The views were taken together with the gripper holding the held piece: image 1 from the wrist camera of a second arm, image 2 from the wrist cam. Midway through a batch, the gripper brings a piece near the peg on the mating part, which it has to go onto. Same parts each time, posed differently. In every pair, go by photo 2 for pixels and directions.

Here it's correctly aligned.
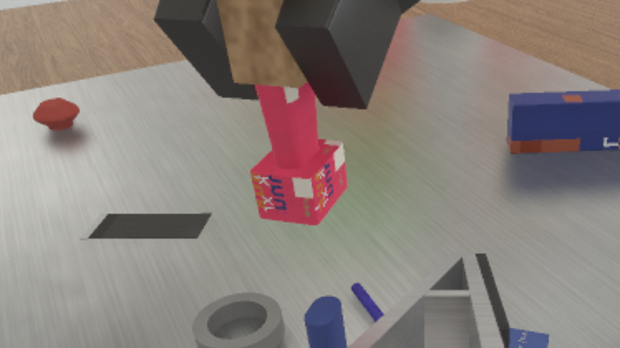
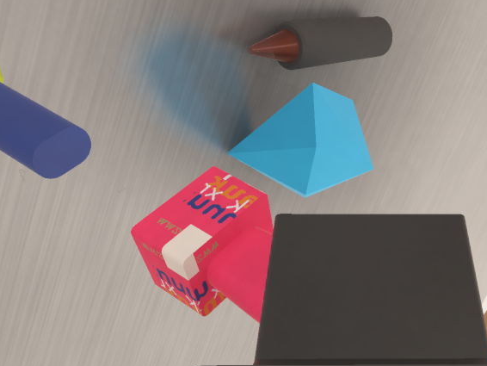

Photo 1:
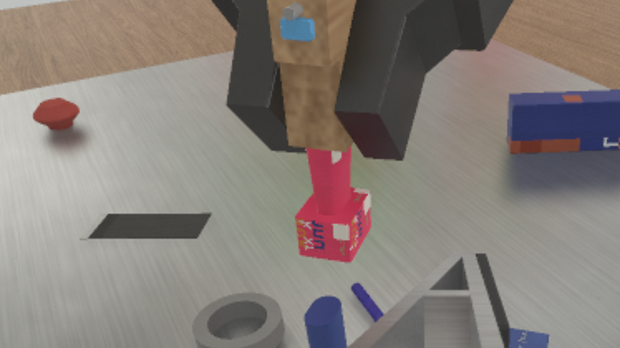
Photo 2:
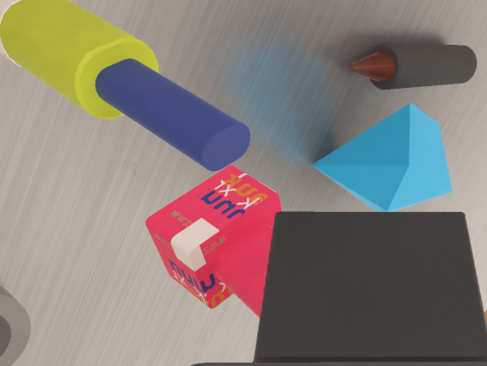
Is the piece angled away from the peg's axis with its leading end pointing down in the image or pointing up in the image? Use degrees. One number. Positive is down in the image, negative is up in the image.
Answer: 1
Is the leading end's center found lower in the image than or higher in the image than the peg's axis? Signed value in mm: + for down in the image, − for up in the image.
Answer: 13.0
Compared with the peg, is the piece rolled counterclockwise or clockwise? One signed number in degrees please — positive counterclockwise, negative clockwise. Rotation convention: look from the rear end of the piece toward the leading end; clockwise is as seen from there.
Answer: 3
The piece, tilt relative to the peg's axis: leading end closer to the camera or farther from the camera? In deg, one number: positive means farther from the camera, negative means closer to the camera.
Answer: 3
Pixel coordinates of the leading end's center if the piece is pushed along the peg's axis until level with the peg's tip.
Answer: (161, 192)
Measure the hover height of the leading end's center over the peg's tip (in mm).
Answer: 10.2

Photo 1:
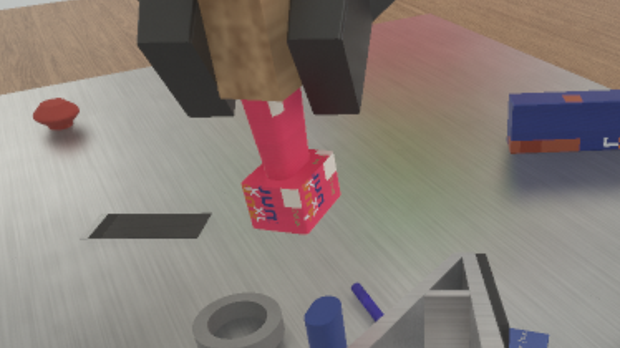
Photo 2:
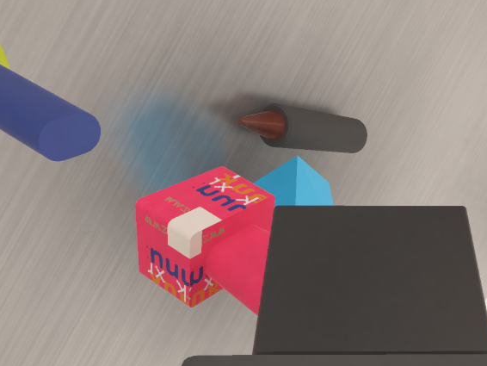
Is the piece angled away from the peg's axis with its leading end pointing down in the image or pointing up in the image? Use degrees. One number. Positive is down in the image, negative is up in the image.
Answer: -1
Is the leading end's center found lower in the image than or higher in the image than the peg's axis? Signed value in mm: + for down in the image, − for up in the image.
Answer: 2.2
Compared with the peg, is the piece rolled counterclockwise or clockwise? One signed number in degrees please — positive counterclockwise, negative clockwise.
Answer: -2
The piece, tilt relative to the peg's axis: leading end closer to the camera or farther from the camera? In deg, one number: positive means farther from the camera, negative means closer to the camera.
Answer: -2
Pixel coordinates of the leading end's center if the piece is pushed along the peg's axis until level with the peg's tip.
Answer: (70, 151)
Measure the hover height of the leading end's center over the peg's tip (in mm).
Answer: 26.8

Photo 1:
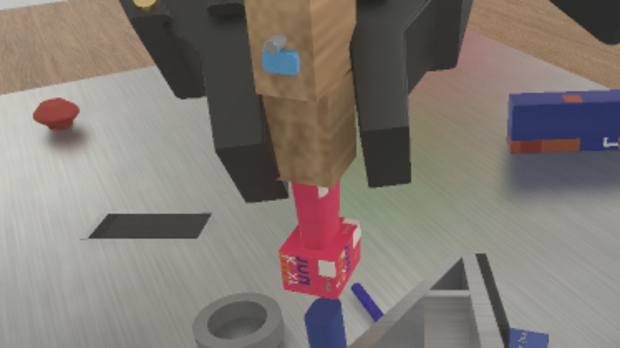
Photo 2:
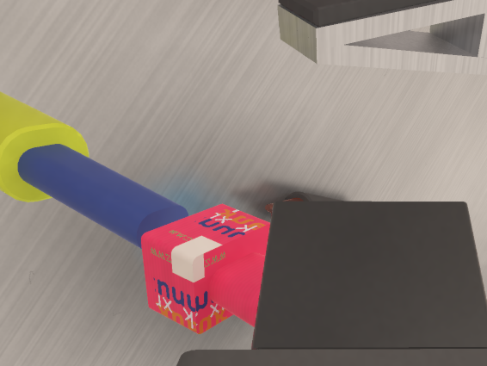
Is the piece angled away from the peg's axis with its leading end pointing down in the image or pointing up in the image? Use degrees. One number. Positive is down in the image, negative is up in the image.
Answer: 3
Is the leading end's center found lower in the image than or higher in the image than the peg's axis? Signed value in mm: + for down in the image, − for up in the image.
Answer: 1.9
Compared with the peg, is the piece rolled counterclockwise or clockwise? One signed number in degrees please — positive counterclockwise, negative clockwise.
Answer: 2
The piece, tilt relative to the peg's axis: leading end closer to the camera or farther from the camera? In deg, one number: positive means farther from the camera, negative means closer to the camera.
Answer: 3
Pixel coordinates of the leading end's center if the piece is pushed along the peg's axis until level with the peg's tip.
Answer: (149, 233)
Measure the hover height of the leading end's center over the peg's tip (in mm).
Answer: 8.9
